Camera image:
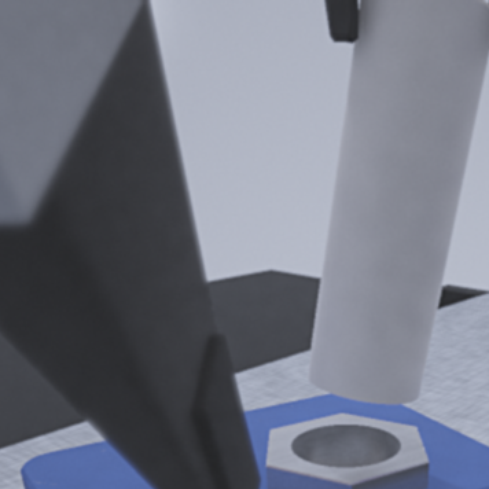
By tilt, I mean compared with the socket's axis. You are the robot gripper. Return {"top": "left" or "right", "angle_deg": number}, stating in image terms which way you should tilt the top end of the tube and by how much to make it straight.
{"top": "left", "angle_deg": 9}
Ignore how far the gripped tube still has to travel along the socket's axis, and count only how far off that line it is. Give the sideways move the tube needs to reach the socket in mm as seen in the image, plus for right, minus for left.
-5 mm
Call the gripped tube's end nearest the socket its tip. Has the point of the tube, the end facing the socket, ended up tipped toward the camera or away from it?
Toward the camera
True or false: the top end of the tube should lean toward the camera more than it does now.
True
